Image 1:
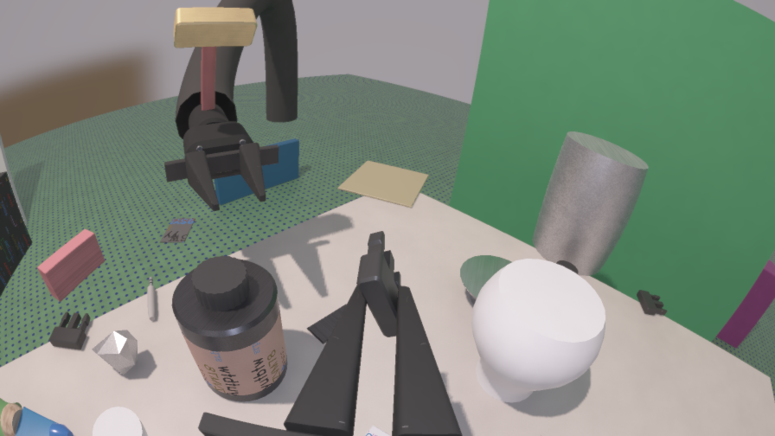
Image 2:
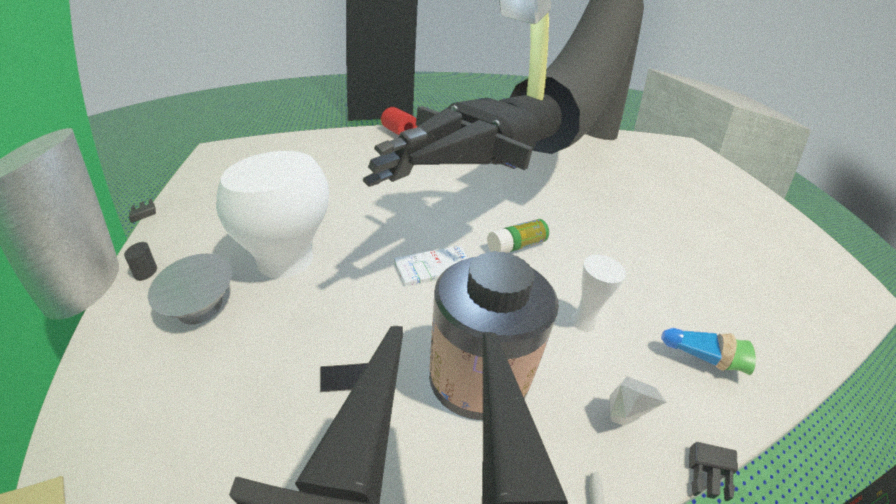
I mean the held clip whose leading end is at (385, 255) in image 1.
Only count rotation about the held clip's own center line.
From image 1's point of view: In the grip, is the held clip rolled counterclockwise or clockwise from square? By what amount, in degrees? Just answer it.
Counterclockwise, 21 degrees
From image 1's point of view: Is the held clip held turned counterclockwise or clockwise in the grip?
Counterclockwise
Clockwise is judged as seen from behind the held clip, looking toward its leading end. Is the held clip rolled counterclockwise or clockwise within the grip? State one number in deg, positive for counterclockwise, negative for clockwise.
21
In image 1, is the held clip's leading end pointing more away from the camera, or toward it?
Away
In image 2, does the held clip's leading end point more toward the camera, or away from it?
Toward
